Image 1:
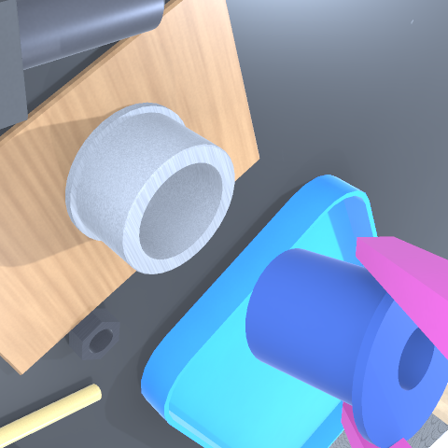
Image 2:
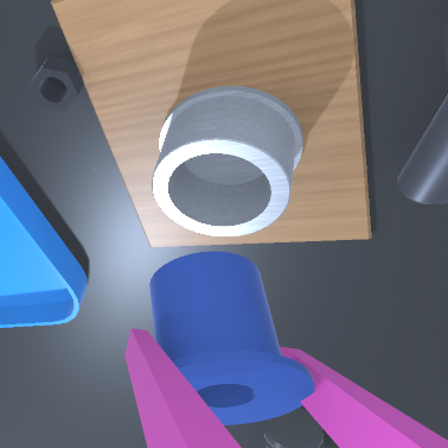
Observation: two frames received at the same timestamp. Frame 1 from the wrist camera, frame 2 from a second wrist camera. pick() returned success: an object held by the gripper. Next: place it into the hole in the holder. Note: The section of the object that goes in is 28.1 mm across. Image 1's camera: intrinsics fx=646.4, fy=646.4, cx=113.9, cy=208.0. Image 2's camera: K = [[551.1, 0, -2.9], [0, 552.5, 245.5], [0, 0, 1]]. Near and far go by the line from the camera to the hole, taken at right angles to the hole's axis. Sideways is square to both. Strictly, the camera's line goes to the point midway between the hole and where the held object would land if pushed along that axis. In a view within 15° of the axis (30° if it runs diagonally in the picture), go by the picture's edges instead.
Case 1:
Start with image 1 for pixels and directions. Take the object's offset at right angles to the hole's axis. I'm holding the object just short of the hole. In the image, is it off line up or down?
down
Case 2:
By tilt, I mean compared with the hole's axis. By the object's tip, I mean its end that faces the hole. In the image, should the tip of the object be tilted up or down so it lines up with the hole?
up
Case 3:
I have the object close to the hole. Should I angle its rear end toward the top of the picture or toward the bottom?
Bottom
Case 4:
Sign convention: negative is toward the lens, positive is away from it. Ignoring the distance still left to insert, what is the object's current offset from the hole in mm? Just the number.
-4.7
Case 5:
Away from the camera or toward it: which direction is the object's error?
Toward the camera.
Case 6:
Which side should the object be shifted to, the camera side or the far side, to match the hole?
The far side, 4.7 mm.
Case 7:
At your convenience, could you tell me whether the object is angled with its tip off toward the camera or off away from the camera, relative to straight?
Away
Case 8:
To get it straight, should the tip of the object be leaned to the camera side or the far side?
Lean it 12° to the camera side.
